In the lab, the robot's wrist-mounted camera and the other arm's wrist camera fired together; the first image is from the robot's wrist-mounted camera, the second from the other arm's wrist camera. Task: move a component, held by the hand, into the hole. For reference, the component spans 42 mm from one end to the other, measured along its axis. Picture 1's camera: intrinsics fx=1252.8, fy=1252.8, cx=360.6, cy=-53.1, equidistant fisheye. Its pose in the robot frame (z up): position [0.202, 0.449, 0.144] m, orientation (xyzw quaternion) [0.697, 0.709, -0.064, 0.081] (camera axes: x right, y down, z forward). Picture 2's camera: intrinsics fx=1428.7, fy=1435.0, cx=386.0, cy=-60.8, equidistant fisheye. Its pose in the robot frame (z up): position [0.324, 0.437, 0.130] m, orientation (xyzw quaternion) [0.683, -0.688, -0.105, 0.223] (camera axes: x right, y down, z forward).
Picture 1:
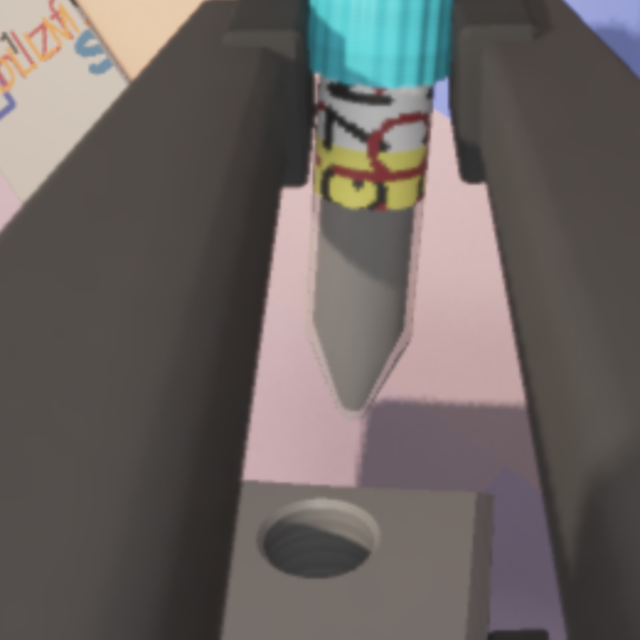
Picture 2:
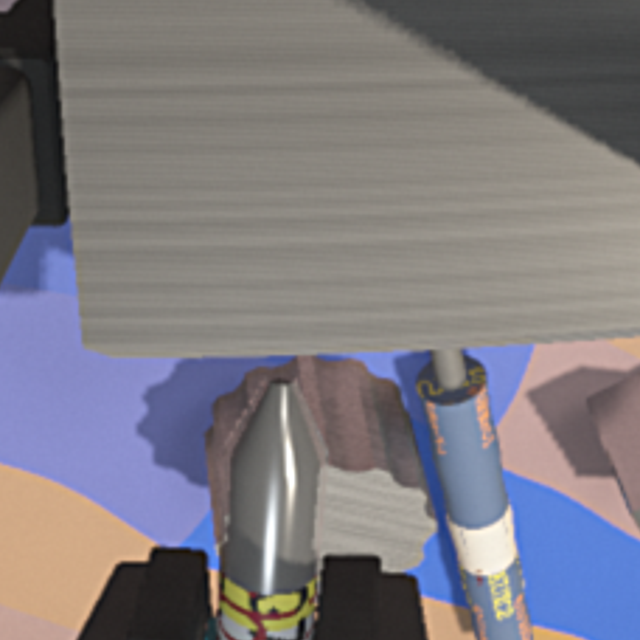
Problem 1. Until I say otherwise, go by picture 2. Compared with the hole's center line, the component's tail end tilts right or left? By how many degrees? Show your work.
Leading end at [281, 377]
20 mm back along its center line: [269, 558]
If it were straight, that would be at [289, 572]
The difference has a component of 19.8 px left
At about 11.55 px/mm, that's 19.8 / 11.55 = 1.7 mm
Its tail end leans asin(1.7 / 20) = 5° that way, so its leading end points right
=> Left, 5°
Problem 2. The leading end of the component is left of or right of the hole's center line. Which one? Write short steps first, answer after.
Leading end at [281, 377], hole at [320, 213]
Gap along the axis ≈ 14.3 mm
Pushed straight in, it lands at [275, 214]
Its miss has a component of 45.2 px left
Scale that way ≈ 13.2 px/mm
Offset = 45.2 / 13.2 = 3.4 mm
=> Left
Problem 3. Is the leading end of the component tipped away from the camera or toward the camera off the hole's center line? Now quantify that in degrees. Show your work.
Leading end at [281, 377]
20 mm back along its center line: [269, 558]
If it were straight, that would be at [289, 572]
The difference has a component of 13.0 px away from the camera
At about 6.97 px/mm, that's 13.0 / 6.97 = 1.9 mm
Its tail end leans asin(1.9 / 20) = 5° that way, so its leading end points toward the camera
=> Toward, 5°
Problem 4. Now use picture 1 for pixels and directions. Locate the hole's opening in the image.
[318, 537]
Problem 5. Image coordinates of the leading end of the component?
[351, 413]
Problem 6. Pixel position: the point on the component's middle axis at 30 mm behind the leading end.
[377, 68]
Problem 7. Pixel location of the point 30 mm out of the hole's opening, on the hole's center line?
[301, 249]
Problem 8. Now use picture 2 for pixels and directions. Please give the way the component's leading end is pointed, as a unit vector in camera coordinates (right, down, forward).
[0.09, -0.94, -0.31]
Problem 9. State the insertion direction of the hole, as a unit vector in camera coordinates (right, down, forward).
[0.00, -0.97, -0.23]
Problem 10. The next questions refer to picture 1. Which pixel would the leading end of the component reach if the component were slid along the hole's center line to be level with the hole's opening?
[356, 539]
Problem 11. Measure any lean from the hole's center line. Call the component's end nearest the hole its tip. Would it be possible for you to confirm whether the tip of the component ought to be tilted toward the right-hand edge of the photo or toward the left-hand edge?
It ought to be tilted toward the right-hand edge.
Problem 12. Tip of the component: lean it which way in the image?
Right
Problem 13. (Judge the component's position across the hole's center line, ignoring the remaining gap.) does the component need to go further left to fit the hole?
yes
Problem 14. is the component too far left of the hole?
no
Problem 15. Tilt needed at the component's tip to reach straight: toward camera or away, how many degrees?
Away, 5°
